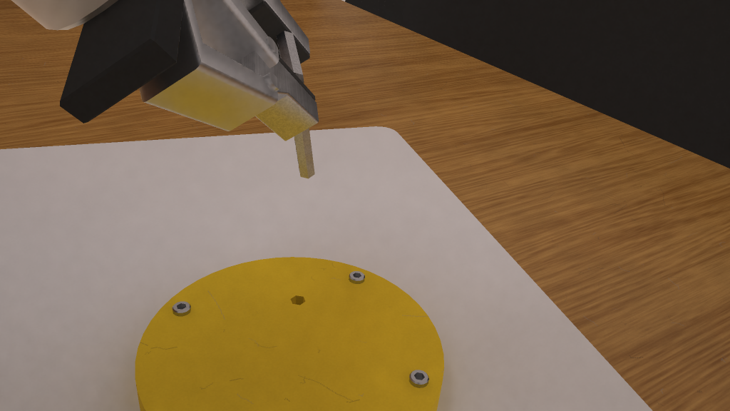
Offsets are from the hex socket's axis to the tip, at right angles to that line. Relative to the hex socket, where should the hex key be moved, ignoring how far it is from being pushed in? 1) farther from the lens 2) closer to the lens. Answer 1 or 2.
2
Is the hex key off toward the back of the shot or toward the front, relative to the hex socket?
Toward the back
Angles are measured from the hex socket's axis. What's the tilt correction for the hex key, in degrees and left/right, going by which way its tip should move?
6° left
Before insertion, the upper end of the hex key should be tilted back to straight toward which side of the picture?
Right
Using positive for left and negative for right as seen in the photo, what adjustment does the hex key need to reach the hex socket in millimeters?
+2 mm
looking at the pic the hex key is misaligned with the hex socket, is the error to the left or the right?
to the right
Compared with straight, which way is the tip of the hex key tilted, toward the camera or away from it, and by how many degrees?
Away from the camera, 24°
